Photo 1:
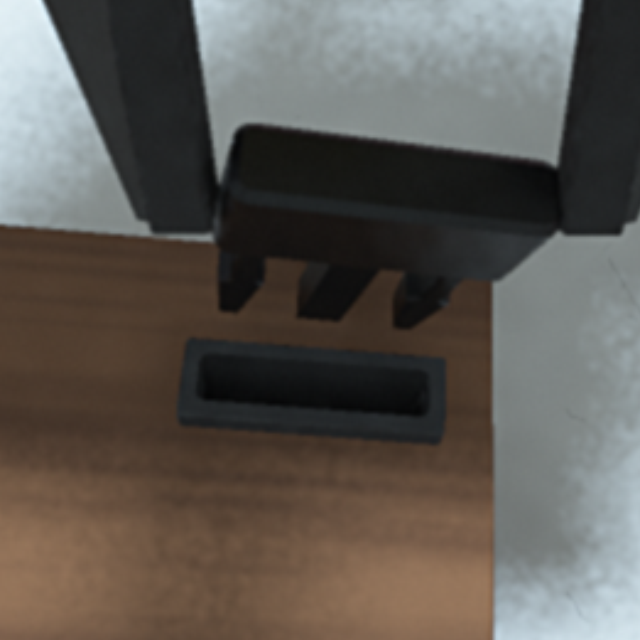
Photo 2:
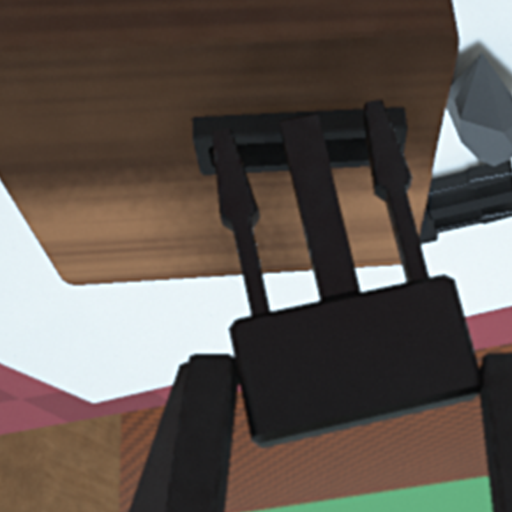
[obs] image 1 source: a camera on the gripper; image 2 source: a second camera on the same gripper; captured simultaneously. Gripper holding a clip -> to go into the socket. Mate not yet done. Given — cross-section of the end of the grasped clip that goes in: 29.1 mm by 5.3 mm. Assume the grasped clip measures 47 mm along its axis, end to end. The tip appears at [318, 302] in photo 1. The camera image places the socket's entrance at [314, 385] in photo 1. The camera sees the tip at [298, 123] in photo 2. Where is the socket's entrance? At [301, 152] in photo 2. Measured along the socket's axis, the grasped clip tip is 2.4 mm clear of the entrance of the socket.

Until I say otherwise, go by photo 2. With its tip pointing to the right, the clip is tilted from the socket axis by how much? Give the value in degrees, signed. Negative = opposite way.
-8
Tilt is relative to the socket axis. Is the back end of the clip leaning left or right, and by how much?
Right, 8°
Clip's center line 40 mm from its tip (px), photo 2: [358, 374]
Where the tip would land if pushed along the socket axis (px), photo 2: [297, 111]
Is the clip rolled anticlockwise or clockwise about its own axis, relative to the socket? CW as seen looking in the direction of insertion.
Anticlockwise
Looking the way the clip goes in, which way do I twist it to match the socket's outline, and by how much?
Clockwise, 2°
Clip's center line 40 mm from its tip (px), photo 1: [386, 201]
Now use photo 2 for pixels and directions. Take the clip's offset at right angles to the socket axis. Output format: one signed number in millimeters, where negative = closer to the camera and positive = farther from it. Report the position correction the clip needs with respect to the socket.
11
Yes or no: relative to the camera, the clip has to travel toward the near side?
No
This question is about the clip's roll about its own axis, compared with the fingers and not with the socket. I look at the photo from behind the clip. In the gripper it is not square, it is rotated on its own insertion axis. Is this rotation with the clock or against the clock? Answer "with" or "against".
with
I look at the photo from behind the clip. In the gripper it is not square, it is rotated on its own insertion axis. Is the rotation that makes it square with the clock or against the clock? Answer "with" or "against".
against
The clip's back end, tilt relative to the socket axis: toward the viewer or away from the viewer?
Away
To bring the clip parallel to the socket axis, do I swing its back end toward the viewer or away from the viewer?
Toward
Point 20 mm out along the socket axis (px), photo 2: [310, 258]
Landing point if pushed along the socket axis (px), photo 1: [317, 309]
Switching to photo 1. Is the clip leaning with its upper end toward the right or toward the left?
Its upper end is leaning toward the right.
